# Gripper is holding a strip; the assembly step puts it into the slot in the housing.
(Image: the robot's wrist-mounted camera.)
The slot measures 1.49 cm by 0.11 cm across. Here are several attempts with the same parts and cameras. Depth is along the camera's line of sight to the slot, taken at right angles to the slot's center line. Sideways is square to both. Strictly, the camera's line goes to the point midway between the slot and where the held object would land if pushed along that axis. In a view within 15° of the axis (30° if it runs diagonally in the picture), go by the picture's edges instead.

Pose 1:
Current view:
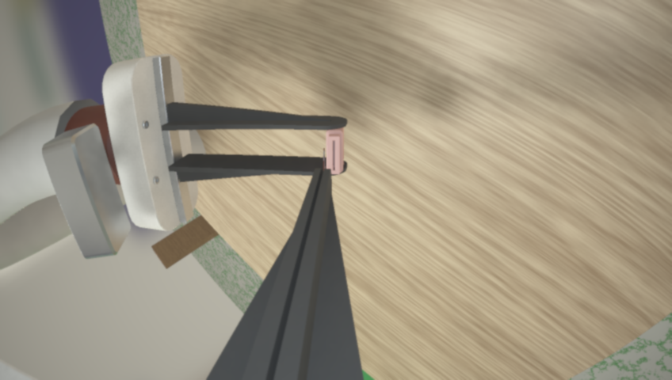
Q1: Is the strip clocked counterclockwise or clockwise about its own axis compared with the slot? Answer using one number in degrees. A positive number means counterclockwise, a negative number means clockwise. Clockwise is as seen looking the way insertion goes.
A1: 0

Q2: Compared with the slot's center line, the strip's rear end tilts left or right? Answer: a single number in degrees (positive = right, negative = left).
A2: 4

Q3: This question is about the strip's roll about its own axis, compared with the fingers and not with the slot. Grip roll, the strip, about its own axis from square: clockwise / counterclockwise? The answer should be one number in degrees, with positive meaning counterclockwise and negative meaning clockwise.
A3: 0

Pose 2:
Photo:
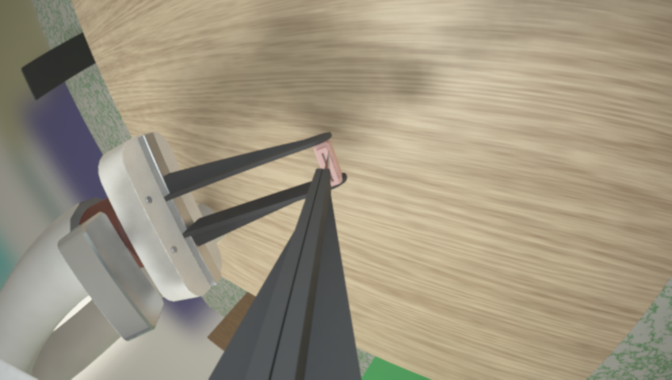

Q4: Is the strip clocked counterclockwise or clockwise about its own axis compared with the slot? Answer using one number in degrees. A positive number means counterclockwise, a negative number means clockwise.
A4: -20

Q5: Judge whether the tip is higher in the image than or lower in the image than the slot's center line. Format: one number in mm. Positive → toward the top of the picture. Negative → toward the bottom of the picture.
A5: 3.4

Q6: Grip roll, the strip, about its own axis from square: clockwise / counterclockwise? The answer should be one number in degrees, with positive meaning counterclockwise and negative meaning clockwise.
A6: 0

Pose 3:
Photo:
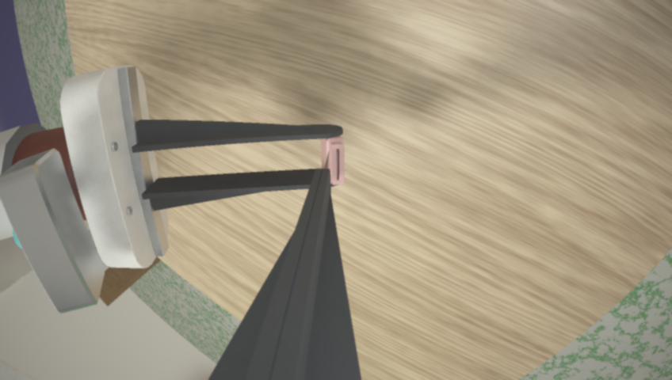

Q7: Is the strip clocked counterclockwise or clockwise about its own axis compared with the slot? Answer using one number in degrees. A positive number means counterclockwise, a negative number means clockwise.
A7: -1

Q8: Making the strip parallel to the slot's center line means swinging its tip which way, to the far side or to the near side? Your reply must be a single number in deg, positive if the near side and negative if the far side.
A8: 7

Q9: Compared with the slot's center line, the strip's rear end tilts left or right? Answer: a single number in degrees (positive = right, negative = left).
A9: -12

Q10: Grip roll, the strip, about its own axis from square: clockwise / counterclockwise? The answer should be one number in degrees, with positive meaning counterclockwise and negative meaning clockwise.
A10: 0

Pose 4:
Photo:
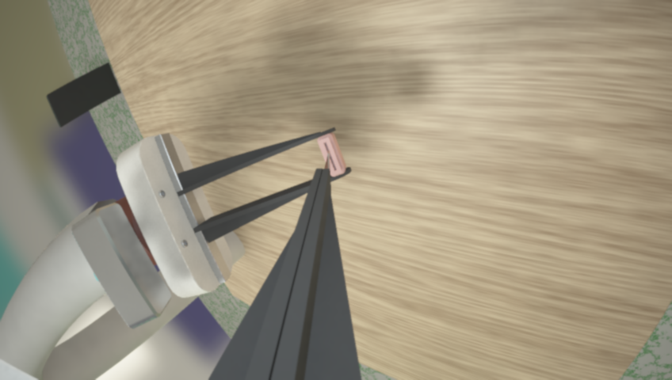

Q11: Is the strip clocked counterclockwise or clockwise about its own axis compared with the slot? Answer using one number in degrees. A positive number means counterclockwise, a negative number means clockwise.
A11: -21

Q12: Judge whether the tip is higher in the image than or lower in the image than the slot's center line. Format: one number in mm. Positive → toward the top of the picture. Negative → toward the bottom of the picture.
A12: -2.2

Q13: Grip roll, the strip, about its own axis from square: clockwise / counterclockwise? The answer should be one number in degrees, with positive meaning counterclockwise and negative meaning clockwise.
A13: 0
